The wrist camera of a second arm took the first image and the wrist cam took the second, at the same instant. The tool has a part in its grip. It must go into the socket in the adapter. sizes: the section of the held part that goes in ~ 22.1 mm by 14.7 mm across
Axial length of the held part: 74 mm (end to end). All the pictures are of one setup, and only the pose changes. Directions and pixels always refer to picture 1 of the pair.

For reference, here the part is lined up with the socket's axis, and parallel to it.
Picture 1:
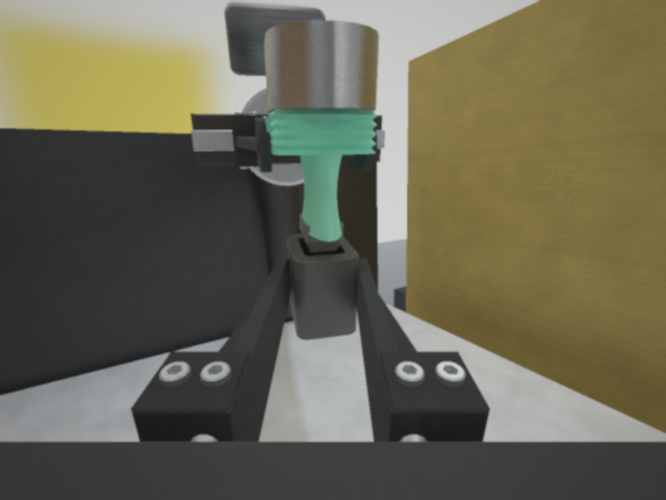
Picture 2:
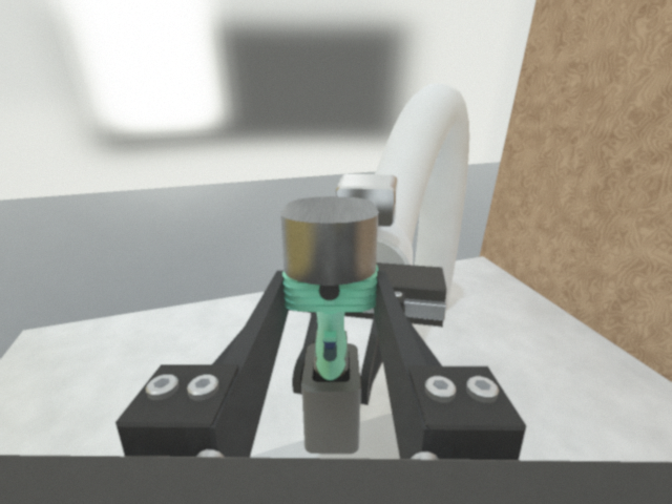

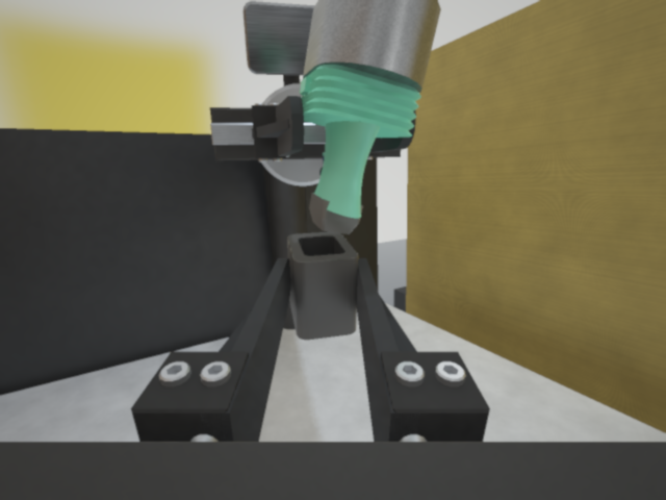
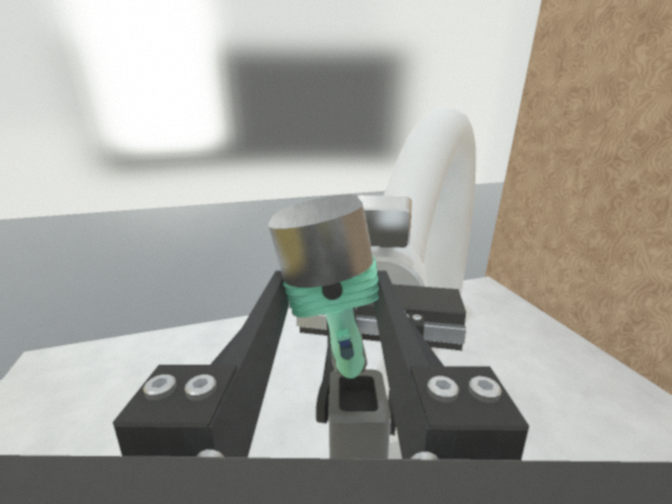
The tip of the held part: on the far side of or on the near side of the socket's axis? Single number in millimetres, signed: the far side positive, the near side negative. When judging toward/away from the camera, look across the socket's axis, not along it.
-7.3
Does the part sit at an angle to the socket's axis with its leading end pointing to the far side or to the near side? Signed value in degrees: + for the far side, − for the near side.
-5
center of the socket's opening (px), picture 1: [320, 245]

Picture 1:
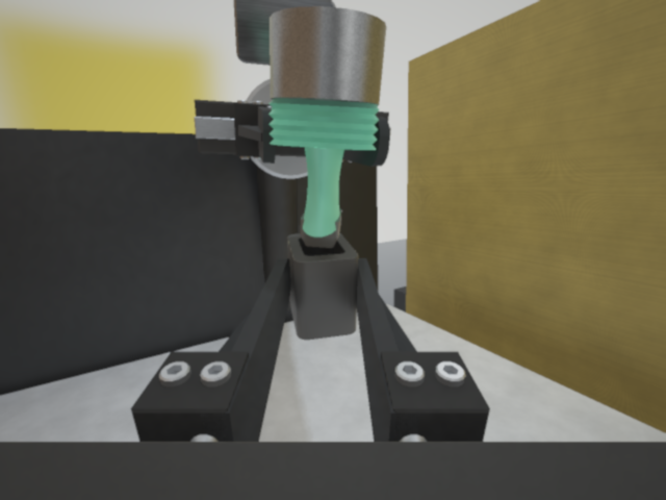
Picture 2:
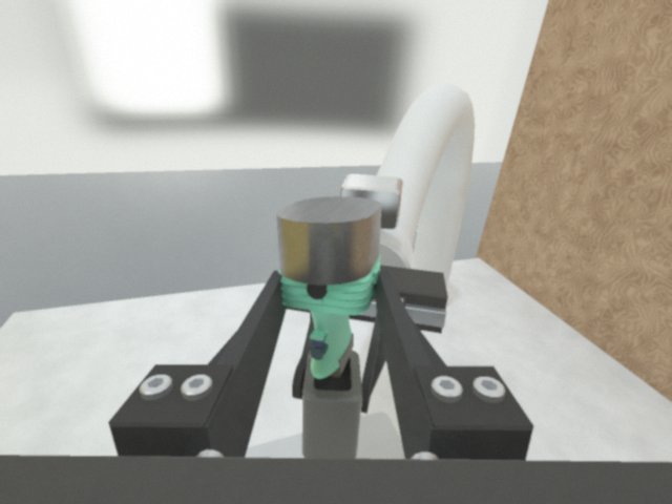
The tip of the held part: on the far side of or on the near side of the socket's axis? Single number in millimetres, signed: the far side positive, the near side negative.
-1.9
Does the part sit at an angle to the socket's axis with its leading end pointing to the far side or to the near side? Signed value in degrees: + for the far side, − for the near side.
1
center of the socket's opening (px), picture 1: [320, 245]
